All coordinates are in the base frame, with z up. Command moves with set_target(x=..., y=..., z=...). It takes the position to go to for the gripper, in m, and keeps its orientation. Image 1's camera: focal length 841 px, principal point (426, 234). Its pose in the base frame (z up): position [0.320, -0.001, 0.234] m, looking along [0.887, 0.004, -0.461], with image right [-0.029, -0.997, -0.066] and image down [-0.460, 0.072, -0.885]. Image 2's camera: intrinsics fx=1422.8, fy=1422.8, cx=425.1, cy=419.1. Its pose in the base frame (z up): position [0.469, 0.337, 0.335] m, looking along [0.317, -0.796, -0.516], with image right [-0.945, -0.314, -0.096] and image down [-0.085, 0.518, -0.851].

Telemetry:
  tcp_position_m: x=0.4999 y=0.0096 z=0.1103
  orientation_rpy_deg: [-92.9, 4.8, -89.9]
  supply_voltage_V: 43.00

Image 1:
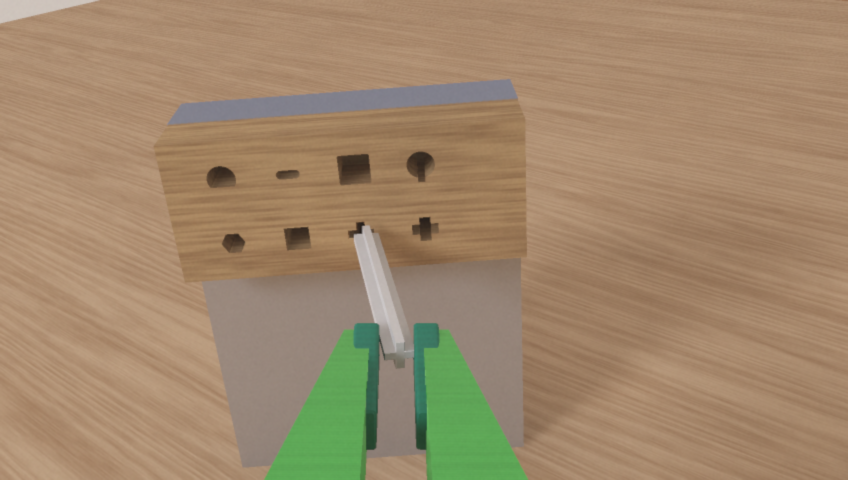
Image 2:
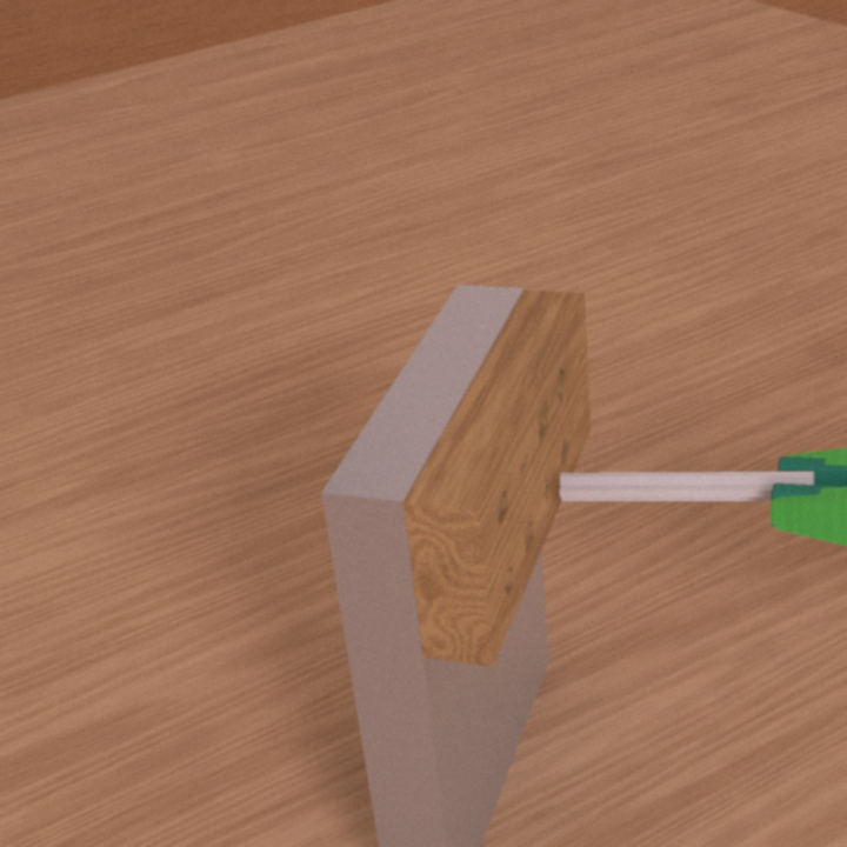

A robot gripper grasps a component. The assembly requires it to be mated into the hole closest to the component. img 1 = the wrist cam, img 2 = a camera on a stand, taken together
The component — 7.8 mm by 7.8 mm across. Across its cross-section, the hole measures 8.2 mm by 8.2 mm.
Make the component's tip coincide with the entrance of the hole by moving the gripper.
set_target(x=0.5033, y=0.0112, z=0.1097)

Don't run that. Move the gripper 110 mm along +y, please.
set_target(x=0.4999, y=0.1196, z=0.1103)
